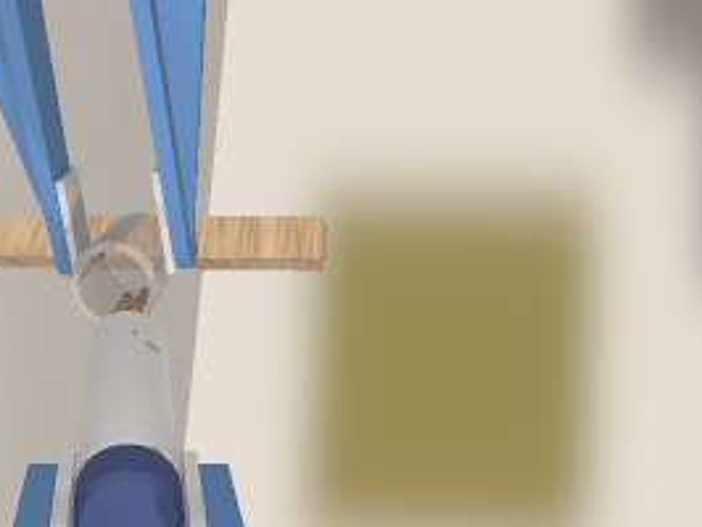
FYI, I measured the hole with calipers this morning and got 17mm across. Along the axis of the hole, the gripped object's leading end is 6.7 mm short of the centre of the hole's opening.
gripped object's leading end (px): [127, 295]
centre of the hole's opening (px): [113, 286]
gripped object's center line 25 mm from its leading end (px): [127, 333]
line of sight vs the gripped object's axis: 18°
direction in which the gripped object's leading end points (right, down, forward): [-0.01, -0.28, 0.96]
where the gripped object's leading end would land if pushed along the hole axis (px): [133, 286]
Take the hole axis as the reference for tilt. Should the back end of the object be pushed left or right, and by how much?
Left, 13°
